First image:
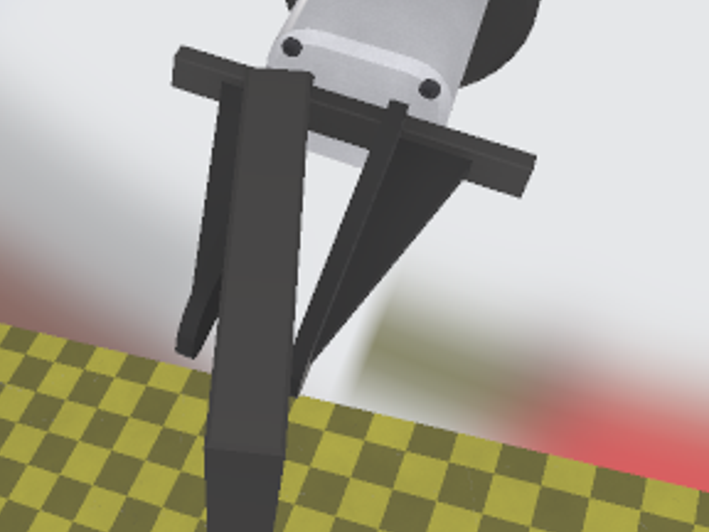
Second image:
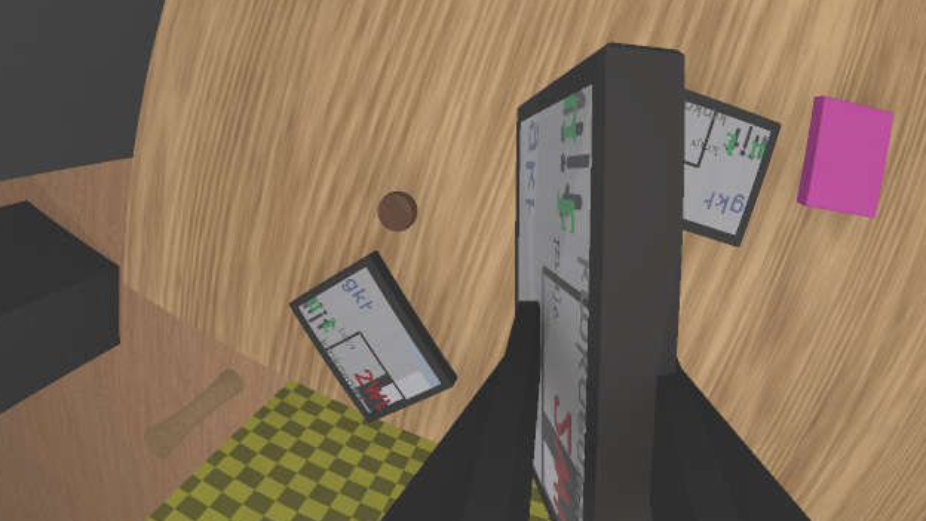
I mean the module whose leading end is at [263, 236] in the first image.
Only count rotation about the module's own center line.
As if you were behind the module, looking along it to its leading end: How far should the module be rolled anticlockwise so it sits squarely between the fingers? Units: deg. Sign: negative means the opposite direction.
15
